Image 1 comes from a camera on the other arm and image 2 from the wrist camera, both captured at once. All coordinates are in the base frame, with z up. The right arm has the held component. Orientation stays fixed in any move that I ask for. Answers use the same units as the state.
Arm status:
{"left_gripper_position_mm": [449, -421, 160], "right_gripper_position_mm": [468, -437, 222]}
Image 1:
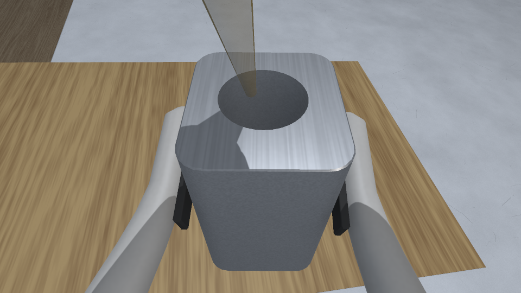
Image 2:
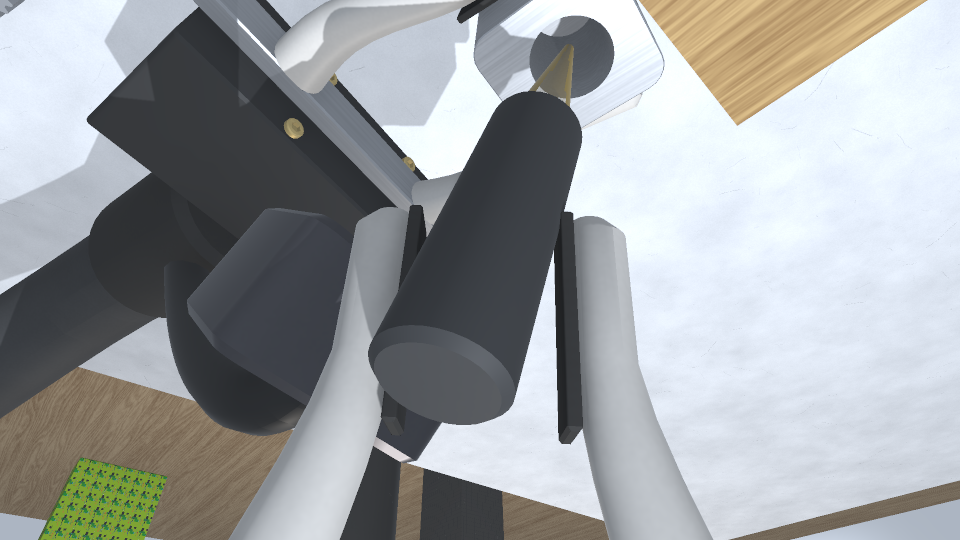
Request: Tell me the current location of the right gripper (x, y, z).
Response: [468, -437, 222]
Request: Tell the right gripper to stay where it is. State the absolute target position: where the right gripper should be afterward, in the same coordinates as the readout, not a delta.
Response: [468, -437, 222]
